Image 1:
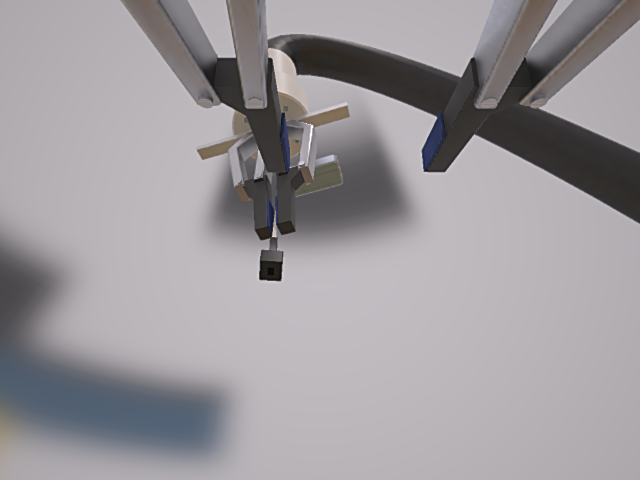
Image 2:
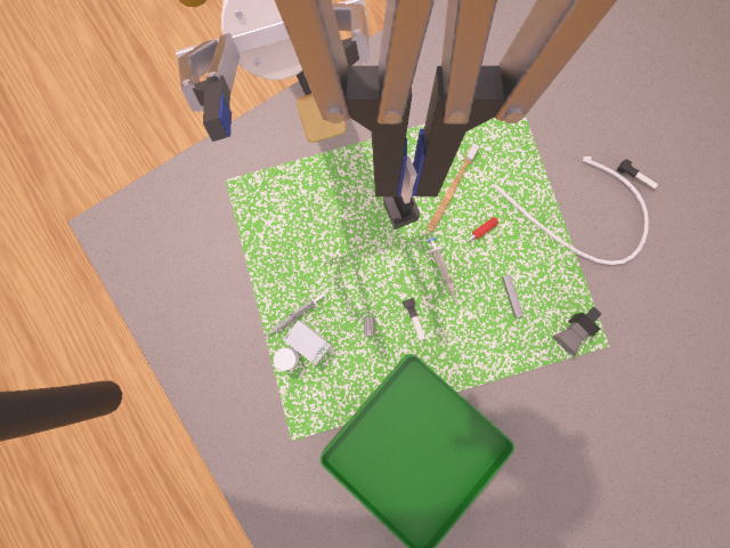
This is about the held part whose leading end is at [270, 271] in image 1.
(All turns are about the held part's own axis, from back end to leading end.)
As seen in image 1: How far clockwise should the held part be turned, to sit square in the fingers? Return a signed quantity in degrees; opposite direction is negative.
-22
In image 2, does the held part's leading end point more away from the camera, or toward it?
Away
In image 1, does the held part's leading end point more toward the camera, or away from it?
Toward
